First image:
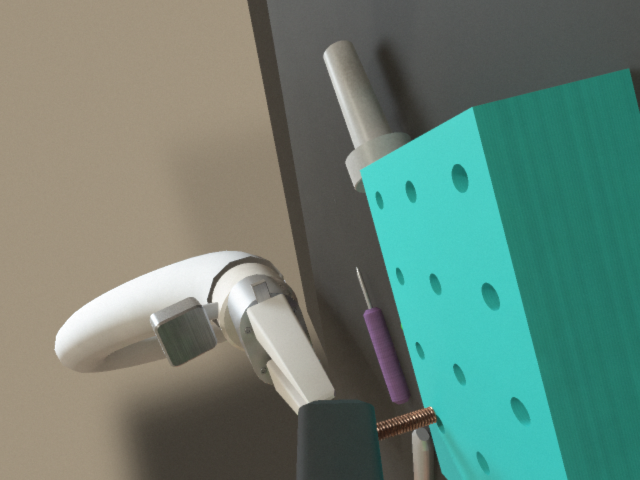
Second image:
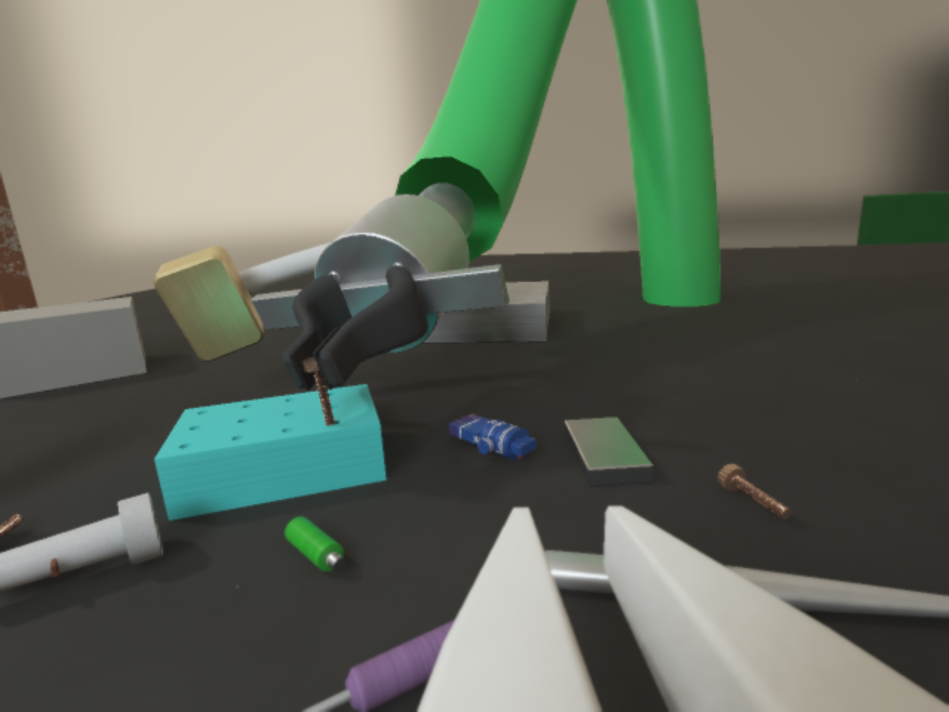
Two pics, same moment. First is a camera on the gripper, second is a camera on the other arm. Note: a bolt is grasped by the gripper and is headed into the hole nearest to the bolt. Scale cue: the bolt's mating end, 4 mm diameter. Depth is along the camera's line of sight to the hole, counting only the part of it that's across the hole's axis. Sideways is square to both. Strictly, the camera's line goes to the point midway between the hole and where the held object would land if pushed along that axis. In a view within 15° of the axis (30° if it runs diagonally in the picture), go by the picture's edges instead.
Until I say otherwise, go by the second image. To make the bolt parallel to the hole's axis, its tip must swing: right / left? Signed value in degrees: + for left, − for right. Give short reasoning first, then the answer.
Tip at (330, 424)
20 mm back along its center line: (319, 377)
If it were straight, that would be at (324, 377)
The difference has a component of 4.5 px left
At about 2.64 px/mm, that's 4.5 / 2.64 = 1.7 mm
Its back end leans asin(1.7 / 20) = 5° that way, so its tip points right
Answer: +5
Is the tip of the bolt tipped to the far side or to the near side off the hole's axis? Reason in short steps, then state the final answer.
Tip at (330, 424)
20 mm back along its center line: (319, 377)
If it were straight, that would be at (324, 377)
The difference has a component of 0.8 px to the far side
At about 0.72 px/mm, that's 0.8 / 0.72 = 1.1 mm
Its back end leans asin(1.1 / 20) = 3° that way, so its tip points to the near side
Answer: near side
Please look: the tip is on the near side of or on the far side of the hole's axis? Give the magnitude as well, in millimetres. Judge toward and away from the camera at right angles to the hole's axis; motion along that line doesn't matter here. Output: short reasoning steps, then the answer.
The second image: tip at (330, 424), hole at (334, 422)
The first image: tip at (433, 414), hole at (439, 424)
Let g be the gap along the axis, d the offset away from the second image's camera, and s the offset to the right in the second image
s ≈ -1.7 mm
In the second image it looks -0.5 mm out along the axis: 0.93 g + 0.36 d = -0.5
In the first image it looks 0.6 mm out along the axis: 0.96 g - 0.25 d + 0.14 s = 0.6
Solving: g = 0.3 mm, d = -2.2 mm
Answer: 2.2 mm to the near side
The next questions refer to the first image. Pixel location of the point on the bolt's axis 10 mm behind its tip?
(395, 426)
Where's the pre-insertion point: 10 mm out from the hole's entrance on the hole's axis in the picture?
(402, 439)
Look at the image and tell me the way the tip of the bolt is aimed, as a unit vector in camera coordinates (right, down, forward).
[0.95, -0.19, 0.24]
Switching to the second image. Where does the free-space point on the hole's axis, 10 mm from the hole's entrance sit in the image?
(331, 399)
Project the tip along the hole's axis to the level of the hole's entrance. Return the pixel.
(330, 425)
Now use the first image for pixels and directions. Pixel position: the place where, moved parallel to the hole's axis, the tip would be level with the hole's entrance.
(434, 414)
